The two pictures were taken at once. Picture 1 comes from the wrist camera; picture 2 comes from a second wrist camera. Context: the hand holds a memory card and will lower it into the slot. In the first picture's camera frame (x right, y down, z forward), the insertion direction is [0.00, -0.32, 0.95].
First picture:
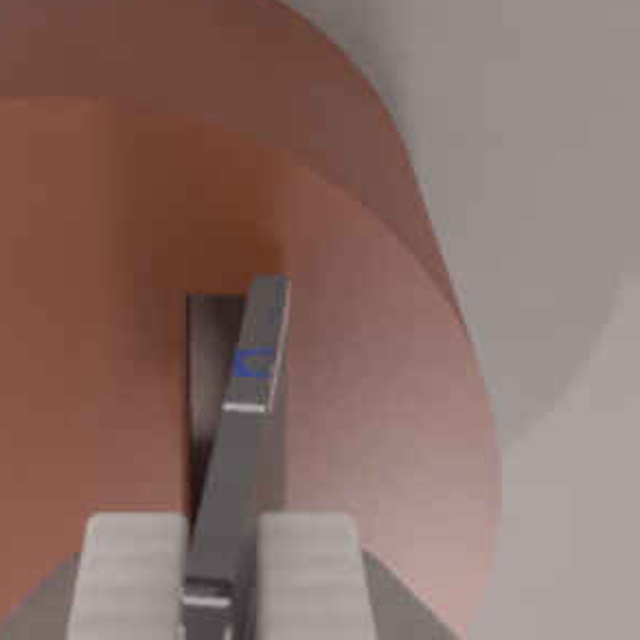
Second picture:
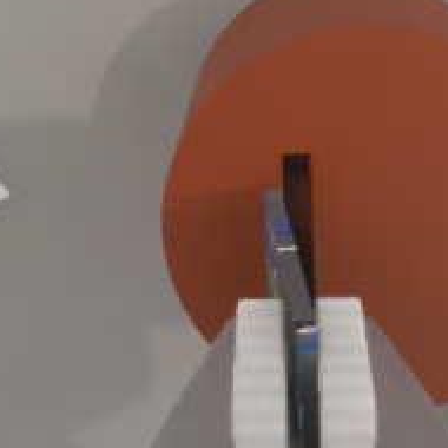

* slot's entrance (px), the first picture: (216, 478)
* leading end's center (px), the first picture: (269, 447)
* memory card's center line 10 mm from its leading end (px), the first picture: (254, 539)
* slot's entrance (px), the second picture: (299, 245)
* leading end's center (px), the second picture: (275, 272)
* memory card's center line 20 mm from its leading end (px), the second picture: (294, 365)
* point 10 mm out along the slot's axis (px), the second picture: (300, 286)
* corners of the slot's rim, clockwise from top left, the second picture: (281, 156), (310, 155), (316, 332), (288, 332)
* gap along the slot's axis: 1 mm
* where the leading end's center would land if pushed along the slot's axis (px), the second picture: (275, 267)
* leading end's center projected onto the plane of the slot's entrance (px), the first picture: (269, 436)

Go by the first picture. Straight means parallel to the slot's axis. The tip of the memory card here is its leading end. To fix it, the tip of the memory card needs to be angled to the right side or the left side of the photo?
It needs to be angled to the left side.

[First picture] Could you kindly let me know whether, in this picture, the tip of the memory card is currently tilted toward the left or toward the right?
The tip is tilted toward the right.

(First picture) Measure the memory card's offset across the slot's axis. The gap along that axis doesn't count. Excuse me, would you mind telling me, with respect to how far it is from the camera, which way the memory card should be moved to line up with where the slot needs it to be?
Farther from the camera

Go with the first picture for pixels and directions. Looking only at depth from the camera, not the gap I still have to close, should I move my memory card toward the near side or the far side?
Toward the far side.

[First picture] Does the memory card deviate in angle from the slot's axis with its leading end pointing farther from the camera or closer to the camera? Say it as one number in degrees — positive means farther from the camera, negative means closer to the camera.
0
